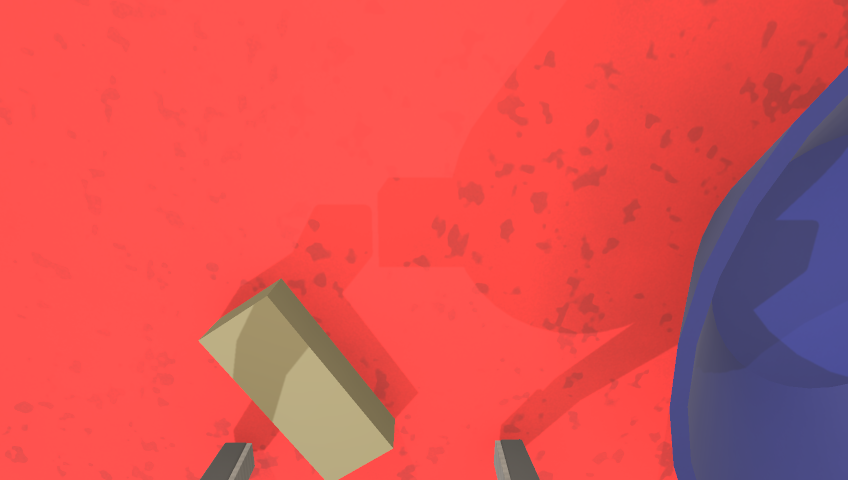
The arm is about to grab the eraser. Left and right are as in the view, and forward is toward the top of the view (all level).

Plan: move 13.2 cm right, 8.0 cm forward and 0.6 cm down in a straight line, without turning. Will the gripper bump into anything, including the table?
Yes.
